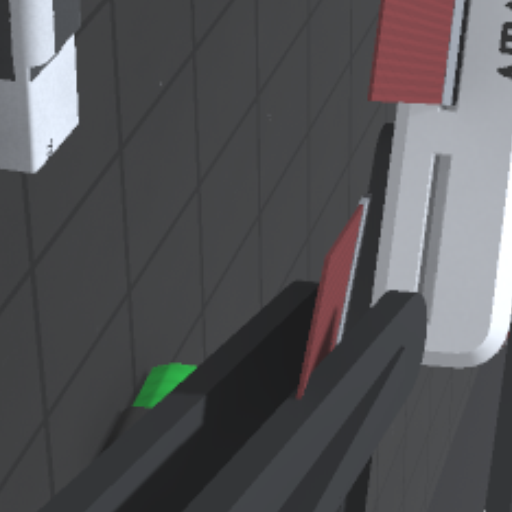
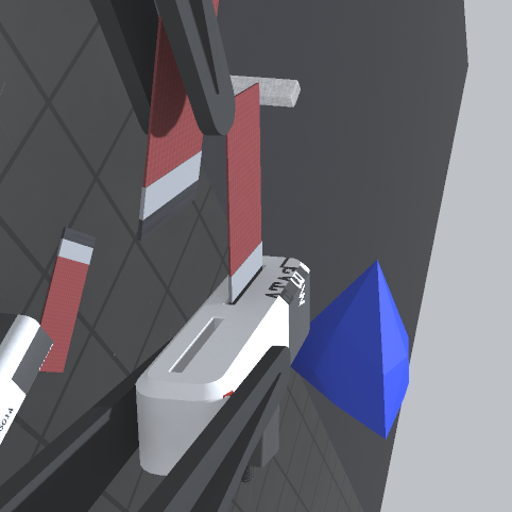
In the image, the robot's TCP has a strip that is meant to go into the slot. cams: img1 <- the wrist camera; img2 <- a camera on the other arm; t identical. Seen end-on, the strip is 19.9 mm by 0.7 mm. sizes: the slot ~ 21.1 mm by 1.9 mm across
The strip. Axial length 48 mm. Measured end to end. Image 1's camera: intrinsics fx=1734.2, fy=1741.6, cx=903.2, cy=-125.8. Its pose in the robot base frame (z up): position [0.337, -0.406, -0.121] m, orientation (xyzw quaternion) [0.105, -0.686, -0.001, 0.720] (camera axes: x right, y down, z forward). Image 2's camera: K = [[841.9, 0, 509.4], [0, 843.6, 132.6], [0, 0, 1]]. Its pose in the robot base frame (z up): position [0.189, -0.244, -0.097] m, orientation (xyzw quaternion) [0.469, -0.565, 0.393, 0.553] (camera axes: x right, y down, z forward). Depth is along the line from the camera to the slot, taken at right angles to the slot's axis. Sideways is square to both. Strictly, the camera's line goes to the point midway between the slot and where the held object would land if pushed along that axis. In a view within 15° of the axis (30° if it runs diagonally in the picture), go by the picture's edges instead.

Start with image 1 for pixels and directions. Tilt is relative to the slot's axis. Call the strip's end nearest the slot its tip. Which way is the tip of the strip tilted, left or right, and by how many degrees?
Left, 9 degrees
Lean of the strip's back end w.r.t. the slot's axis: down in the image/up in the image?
Down
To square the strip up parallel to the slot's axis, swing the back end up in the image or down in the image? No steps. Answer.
Up
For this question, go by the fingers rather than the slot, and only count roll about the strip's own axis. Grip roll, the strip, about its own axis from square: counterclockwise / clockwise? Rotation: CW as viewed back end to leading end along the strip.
Clockwise
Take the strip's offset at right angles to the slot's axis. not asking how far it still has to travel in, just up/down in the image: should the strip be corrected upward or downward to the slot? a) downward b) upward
b
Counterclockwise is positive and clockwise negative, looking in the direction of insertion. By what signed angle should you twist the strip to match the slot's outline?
+4°
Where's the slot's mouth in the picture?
[431, 238]
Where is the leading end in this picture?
[350, 280]
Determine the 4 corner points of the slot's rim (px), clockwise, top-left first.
[434, 154], [449, 156], [428, 322], [413, 321]
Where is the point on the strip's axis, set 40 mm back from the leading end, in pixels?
[313, 353]
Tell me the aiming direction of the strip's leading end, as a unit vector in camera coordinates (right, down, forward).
[-0.22, 0.06, 0.97]
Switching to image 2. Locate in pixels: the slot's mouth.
[198, 342]
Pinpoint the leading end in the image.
[168, 217]
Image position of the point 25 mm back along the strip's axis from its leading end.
[182, 88]
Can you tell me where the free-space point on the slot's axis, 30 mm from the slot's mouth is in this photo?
[193, 195]
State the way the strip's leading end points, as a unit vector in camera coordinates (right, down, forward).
[-0.22, 0.92, 0.32]
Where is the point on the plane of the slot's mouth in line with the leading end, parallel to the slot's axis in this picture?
[174, 349]
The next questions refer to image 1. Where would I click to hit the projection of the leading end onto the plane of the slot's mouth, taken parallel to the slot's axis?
[401, 262]
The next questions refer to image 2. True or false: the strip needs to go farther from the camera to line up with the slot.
True
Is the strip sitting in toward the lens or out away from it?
in
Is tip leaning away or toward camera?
away
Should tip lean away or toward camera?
toward
